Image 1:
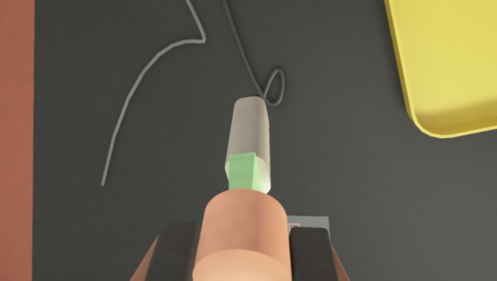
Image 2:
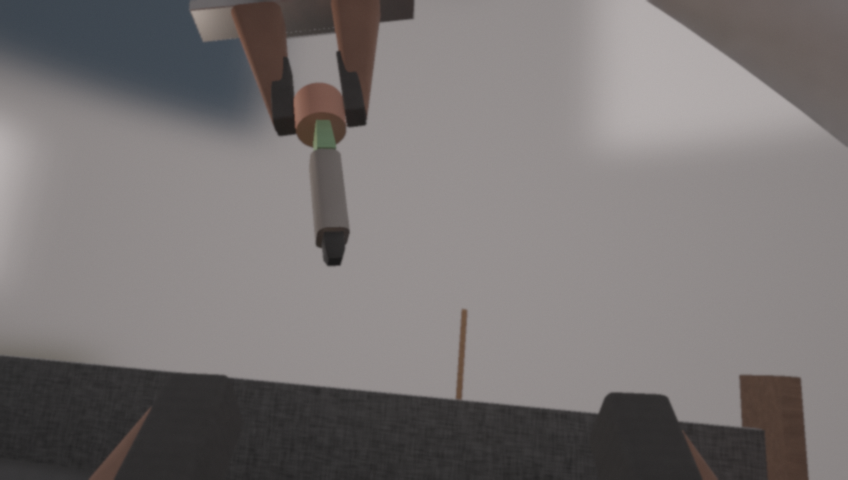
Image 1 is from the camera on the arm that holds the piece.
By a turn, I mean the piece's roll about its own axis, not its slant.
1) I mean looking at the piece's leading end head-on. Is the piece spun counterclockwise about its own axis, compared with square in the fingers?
No
